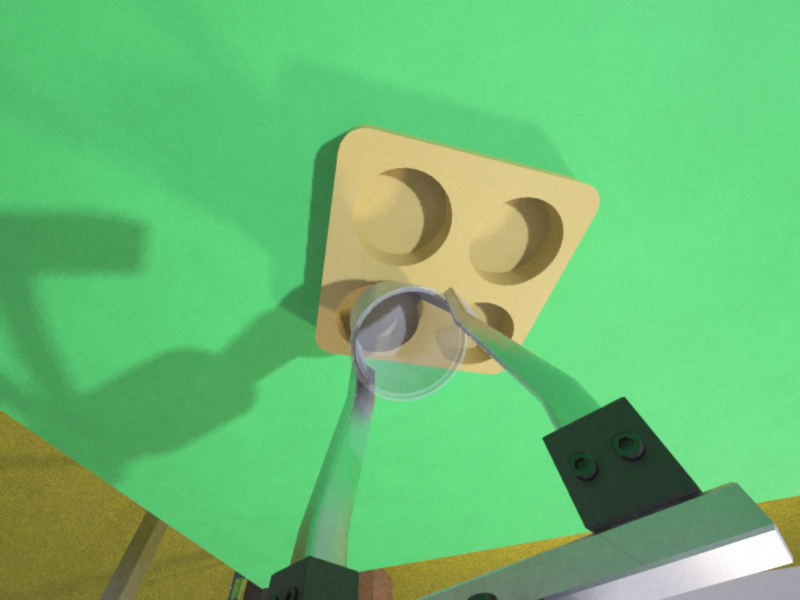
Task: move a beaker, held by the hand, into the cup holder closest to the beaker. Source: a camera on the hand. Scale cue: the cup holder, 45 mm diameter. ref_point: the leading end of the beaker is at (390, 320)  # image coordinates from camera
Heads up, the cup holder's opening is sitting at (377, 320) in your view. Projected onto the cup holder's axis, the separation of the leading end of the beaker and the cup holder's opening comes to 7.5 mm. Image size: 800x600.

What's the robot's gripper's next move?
Tilt the beaker's back end 11.8 degrees to the left and 17.6 degrees further from the camera, pivoting on its leading end. Shift the beaker 6.5 mm to the left and 5.5 mm further from the camera. Then guide it straight in.
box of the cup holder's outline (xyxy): [335, 284, 418, 352]
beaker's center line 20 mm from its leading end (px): (400, 333)
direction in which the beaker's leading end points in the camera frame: [-0.25, -0.26, 0.93]
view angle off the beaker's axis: 22.4 degrees
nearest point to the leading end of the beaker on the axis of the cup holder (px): (378, 329)
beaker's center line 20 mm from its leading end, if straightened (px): (392, 345)
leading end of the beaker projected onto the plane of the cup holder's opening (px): (389, 311)
